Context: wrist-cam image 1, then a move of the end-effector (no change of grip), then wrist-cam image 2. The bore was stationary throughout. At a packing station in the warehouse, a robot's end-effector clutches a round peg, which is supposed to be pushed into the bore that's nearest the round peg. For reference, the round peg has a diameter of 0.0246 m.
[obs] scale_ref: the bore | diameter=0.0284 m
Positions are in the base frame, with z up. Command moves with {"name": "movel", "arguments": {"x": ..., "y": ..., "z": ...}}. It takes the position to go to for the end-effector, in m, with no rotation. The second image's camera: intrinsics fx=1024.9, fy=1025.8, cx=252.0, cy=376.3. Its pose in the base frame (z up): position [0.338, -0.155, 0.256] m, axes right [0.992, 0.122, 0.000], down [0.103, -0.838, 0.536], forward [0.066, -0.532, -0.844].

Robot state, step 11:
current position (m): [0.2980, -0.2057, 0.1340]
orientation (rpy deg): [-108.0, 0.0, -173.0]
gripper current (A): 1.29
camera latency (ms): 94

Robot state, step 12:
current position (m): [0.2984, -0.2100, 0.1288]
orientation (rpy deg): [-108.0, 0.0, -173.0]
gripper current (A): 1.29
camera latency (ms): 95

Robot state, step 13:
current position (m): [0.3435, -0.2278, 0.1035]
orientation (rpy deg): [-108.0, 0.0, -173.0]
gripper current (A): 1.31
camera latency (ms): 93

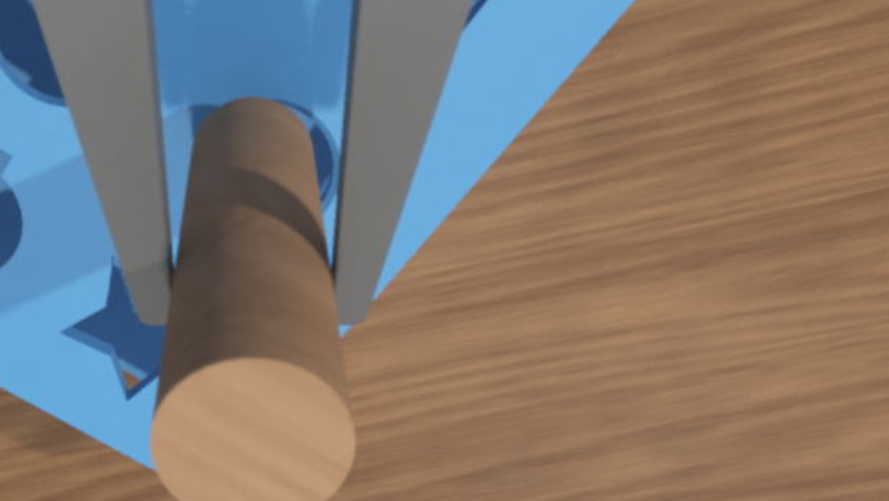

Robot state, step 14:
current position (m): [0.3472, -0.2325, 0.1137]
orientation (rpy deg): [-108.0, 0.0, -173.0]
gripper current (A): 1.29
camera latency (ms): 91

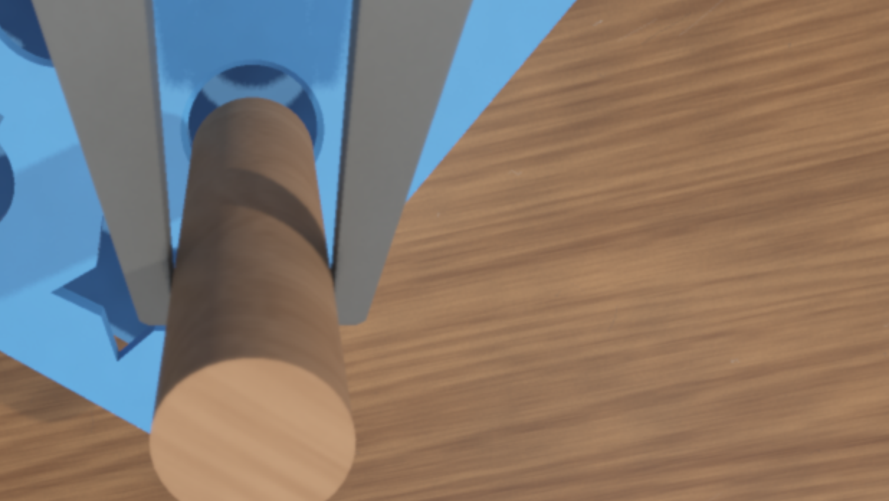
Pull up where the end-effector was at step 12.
[0.2984, -0.2100, 0.1288]

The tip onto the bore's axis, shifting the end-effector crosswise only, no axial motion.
{"name": "movel", "arguments": {"x": 0.3474, "y": -0.2340, "z": 0.1137}}
